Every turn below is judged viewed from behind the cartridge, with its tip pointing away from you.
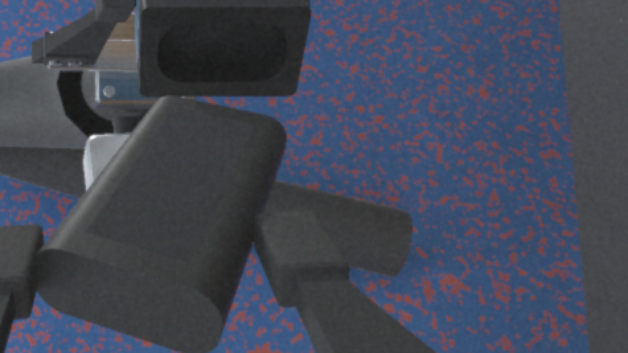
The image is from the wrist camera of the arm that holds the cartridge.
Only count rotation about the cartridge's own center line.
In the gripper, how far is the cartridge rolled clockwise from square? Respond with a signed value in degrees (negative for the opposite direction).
5
